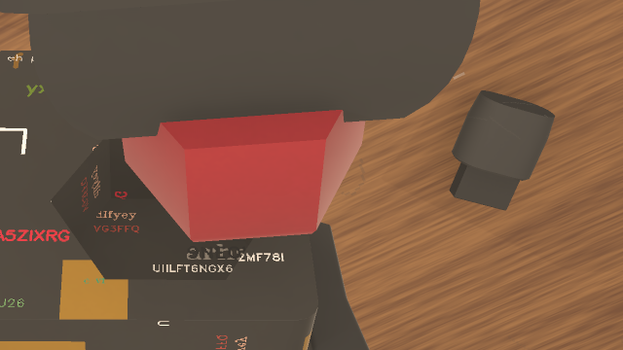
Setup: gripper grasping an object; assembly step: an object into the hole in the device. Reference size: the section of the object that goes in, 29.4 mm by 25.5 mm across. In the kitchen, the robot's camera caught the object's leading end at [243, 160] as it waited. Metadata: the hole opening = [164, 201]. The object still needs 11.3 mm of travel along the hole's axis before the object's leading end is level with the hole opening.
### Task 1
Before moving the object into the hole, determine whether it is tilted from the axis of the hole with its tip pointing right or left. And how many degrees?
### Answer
5° right
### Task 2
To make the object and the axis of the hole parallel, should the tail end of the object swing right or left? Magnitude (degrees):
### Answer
5° right
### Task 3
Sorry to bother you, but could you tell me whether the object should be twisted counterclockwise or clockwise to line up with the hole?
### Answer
Clockwise
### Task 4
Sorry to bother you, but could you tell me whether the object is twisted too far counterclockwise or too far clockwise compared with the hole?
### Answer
Counterclockwise
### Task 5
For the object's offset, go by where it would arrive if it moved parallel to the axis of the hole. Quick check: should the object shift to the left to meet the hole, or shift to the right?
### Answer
It should shift to the left.
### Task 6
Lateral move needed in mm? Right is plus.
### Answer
-9.9 mm
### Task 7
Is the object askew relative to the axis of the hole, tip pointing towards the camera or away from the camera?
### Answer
Away
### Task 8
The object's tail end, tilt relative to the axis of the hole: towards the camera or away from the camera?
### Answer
Towards
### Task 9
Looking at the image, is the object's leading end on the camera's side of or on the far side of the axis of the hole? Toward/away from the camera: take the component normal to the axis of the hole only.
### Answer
Camera's side
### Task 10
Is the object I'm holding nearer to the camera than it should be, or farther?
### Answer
It's nearer than it should be.
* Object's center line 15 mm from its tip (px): [244, 73]
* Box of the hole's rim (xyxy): [56, 132, 270, 279]
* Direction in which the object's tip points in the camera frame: [0.05, 0.57, 0.82]
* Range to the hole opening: 13.4 cm
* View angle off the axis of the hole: 42°
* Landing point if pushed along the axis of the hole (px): [235, 219]
